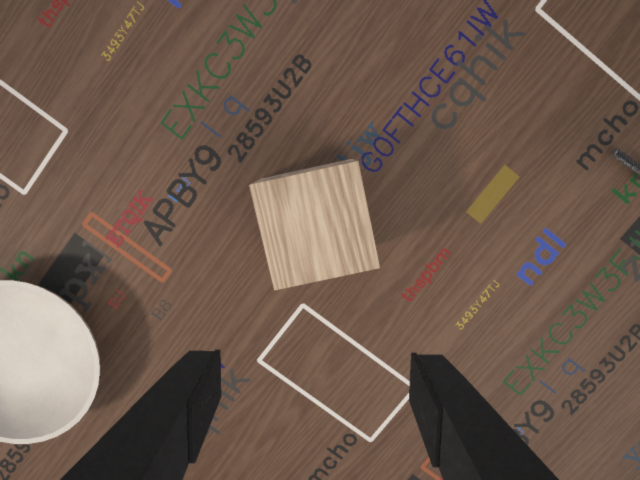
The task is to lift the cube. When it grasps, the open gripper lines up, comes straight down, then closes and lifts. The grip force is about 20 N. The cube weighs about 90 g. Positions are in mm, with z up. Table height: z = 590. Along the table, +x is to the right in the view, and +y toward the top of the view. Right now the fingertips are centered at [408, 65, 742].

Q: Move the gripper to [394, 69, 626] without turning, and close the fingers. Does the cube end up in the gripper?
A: No.
